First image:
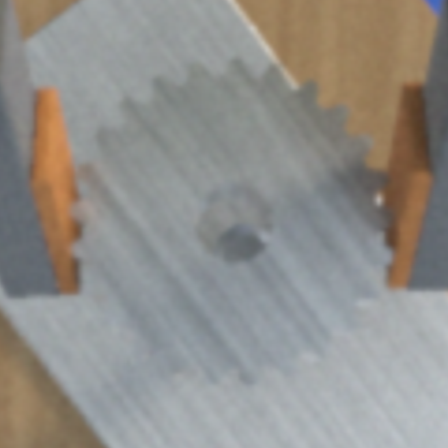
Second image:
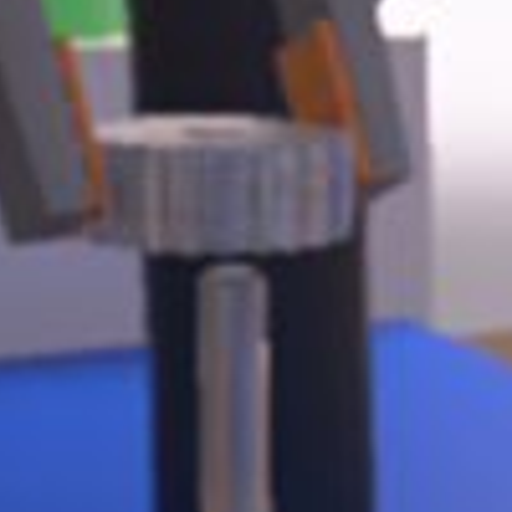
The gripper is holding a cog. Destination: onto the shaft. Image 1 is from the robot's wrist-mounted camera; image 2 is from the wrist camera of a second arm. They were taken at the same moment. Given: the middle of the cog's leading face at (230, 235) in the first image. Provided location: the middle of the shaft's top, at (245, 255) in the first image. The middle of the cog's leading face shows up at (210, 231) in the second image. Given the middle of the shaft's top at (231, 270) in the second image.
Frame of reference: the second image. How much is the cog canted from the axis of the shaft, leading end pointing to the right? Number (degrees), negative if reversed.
-2
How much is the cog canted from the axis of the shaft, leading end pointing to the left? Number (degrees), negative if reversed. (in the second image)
+2
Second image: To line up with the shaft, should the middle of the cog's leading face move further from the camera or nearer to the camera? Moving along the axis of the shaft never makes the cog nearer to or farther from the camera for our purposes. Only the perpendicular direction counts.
nearer
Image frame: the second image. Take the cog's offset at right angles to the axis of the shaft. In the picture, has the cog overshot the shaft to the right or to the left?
It has overshot to the left.
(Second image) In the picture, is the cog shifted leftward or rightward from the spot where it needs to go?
It's shifted leftward.
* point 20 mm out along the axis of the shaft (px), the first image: (247, 237)
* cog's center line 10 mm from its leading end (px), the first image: (233, 226)
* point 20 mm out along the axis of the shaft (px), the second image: (228, 115)
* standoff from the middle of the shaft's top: 5 mm
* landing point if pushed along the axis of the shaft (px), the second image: (211, 269)
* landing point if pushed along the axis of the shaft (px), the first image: (230, 240)
